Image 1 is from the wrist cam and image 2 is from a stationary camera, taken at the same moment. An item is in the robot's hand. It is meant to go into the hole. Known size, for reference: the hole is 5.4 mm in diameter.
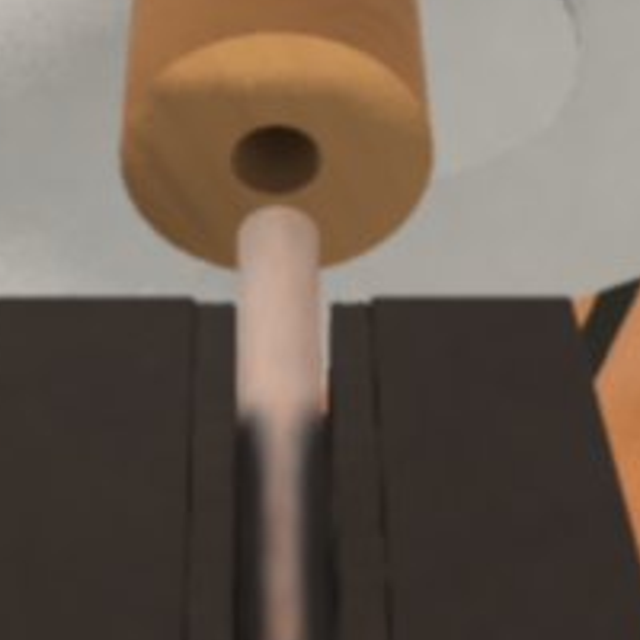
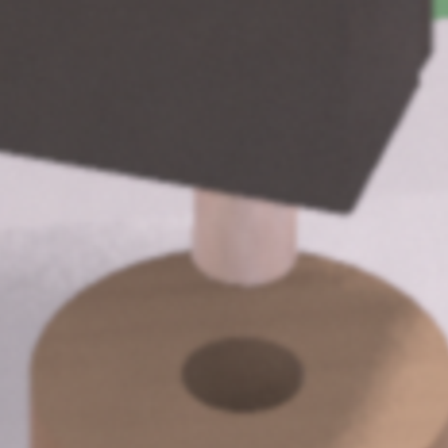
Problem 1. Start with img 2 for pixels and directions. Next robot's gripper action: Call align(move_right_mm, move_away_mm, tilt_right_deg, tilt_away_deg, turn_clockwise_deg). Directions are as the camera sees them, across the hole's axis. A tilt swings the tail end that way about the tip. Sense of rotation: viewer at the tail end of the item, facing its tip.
align(0.0, 0.1, -2, 1, 0)
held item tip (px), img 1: (278, 233)
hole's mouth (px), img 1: (276, 160)
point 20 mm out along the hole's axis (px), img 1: (279, 407)
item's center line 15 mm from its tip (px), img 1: (281, 423)
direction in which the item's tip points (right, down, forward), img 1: [0.00, -0.63, 0.77]
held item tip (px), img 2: (243, 257)
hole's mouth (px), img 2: (243, 374)
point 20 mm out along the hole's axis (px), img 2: (246, 4)
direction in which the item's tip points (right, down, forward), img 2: [-0.02, 0.82, 0.58]
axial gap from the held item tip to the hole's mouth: 6.5 mm
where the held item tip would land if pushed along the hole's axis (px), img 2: (242, 375)
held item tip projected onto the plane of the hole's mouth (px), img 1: (277, 160)
